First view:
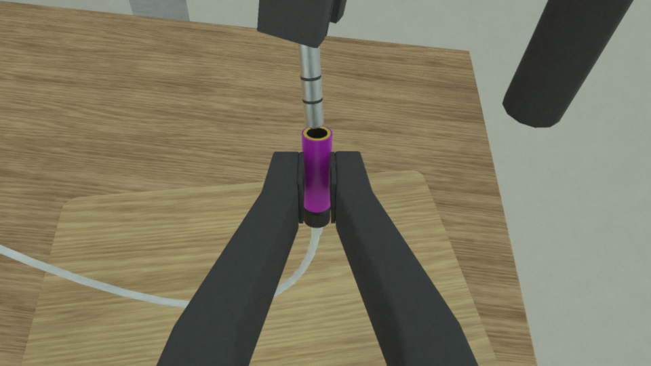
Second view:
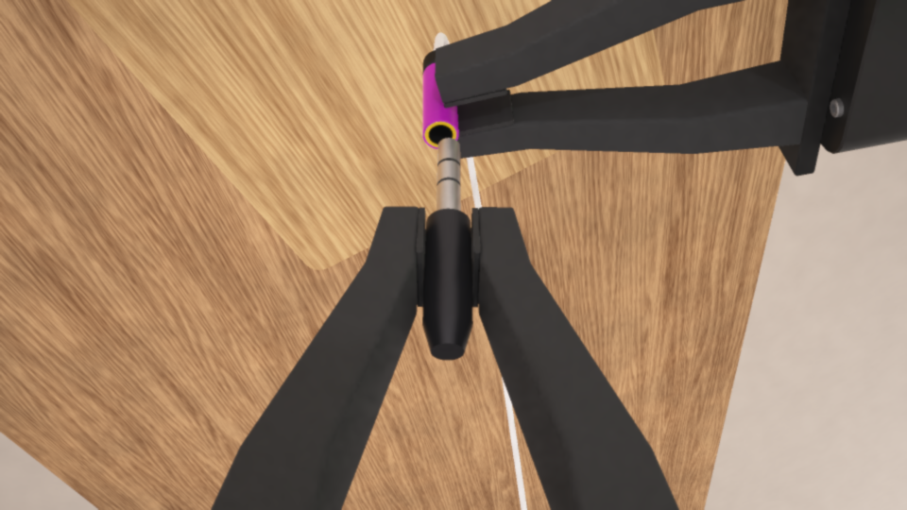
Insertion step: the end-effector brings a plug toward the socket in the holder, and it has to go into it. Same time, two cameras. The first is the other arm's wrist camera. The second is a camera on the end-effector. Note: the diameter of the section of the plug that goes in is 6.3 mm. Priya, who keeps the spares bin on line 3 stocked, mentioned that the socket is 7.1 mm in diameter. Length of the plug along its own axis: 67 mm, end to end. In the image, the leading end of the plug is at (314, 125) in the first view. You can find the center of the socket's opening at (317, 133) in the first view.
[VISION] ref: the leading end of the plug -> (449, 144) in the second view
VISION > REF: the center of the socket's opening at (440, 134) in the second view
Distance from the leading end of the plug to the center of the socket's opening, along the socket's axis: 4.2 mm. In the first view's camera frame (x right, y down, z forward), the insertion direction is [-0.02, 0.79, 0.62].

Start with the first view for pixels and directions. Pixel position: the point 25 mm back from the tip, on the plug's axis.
(308, 49)
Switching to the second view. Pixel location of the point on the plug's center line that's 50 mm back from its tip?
(448, 287)
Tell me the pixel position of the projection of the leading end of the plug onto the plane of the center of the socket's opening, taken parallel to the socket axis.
(448, 135)
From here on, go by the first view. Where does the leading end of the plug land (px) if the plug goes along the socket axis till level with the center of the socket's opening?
(314, 136)
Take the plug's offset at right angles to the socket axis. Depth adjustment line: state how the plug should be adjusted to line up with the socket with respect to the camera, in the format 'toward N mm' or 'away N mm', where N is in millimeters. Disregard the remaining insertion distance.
away 2 mm
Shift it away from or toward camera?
Away
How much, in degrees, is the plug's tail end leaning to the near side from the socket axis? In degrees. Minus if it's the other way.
-3
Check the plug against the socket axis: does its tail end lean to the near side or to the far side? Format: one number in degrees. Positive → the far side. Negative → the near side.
3
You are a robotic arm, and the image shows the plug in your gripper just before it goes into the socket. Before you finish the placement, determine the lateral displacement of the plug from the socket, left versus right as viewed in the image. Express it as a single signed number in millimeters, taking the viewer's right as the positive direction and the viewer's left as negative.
-1 mm
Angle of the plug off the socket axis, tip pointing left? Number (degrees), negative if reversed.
-4
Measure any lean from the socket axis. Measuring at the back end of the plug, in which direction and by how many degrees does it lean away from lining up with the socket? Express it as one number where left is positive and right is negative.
+4°
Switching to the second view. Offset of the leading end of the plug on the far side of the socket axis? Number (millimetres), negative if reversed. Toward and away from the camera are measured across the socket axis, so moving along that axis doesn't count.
0
